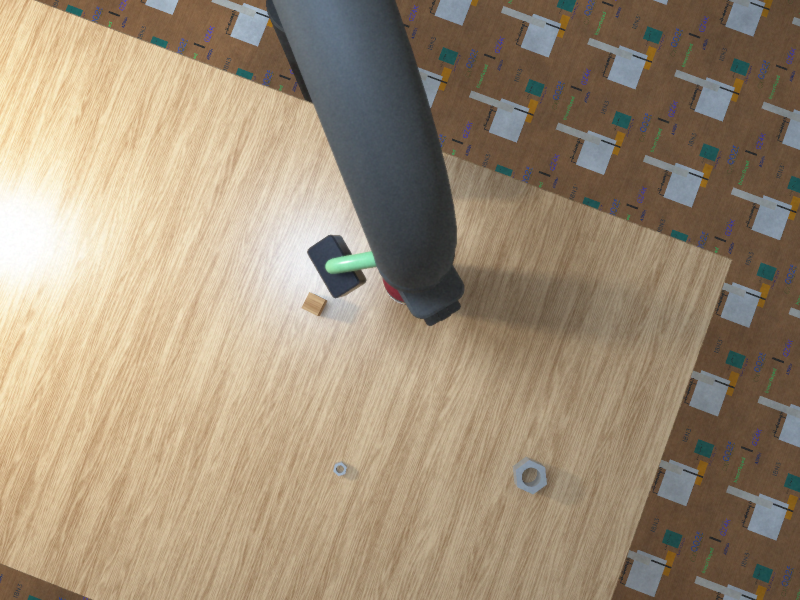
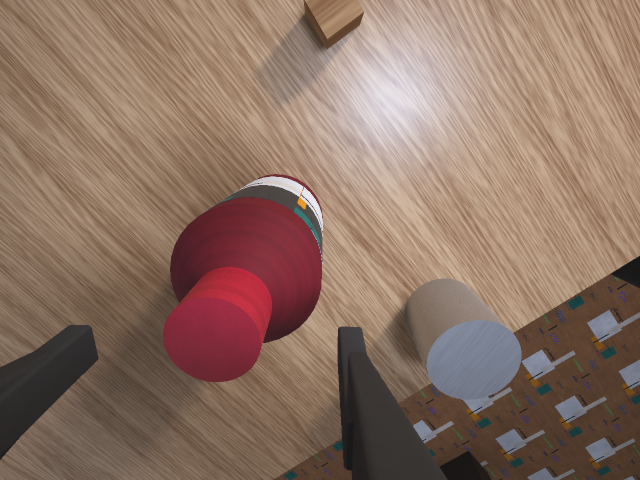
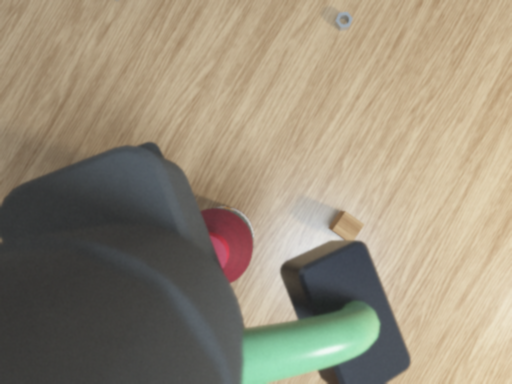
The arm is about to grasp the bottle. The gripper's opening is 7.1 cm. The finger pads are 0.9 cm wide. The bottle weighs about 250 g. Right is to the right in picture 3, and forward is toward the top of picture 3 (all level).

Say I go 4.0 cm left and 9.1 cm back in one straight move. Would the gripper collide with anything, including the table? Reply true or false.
false
